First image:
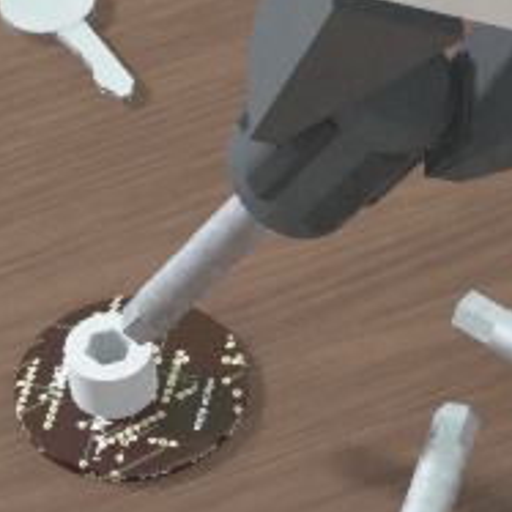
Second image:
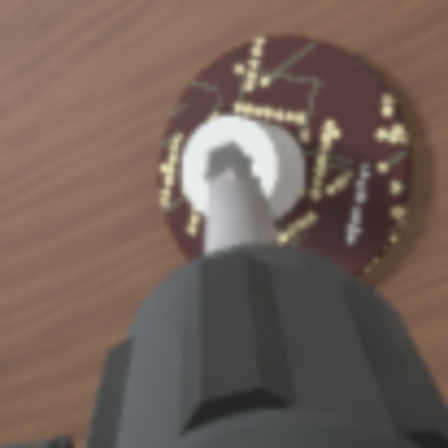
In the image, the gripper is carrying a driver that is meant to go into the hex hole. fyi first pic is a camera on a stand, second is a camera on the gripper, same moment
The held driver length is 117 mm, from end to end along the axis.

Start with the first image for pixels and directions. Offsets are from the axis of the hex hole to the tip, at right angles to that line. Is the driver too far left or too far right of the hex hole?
right

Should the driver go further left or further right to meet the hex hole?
left

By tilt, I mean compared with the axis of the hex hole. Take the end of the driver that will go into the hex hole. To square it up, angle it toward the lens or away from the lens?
Toward the lens

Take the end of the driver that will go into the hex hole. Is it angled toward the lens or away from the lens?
Away from the lens

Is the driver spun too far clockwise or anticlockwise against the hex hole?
anticlockwise

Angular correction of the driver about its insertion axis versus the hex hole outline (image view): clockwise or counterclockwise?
clockwise

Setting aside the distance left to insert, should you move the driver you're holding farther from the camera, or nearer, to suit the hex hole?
Farther

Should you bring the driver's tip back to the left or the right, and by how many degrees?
The right, 24.2°

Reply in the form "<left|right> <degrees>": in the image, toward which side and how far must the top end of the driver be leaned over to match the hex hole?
left 24.2
